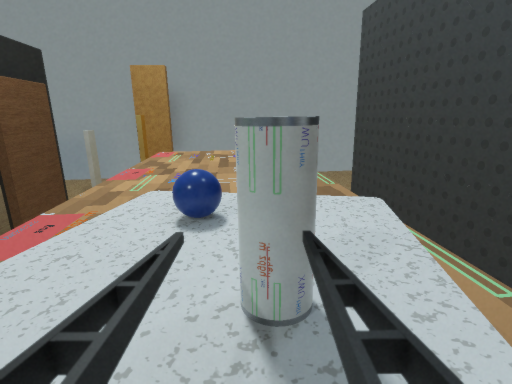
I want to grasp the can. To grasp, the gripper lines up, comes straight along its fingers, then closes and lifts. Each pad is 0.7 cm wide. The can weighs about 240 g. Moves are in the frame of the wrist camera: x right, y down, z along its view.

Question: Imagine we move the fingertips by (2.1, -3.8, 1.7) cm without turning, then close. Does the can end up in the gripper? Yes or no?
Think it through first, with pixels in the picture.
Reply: Open fingertips: (223, 174) and (331, 172)
Their height above the table: 9.9 cm
Way in: clear.
The fingers overlap it by 2.0 cm from their tips.
Width at the pads: 5.0 cm
Once gripped, the pads press on it about 15° from head-on.
Weight: about 240 g
Center of mass: (276, 217)
The pads can hold that.
Answer: Yes
